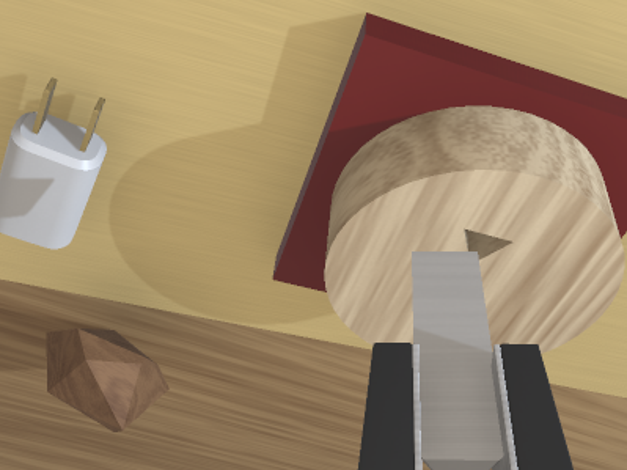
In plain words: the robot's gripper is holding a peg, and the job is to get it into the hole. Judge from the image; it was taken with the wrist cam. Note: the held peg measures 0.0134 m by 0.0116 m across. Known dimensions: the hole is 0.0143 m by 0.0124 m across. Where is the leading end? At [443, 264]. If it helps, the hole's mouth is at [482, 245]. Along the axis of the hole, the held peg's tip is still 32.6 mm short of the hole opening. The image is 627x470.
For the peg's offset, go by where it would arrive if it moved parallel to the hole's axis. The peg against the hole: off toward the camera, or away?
toward the camera
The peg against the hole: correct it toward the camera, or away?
away
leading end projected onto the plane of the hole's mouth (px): [437, 162]
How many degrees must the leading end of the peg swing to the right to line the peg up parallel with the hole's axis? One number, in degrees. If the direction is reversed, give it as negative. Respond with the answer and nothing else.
+1.3
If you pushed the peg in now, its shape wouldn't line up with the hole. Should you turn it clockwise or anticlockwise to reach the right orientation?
Turn it clockwise.
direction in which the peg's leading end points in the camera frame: [0.00, -0.56, 0.83]
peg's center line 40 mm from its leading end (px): [455, 415]
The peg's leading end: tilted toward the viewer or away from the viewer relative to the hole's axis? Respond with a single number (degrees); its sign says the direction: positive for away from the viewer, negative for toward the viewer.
+10.5
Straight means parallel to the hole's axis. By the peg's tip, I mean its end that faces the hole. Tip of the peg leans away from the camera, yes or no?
Yes
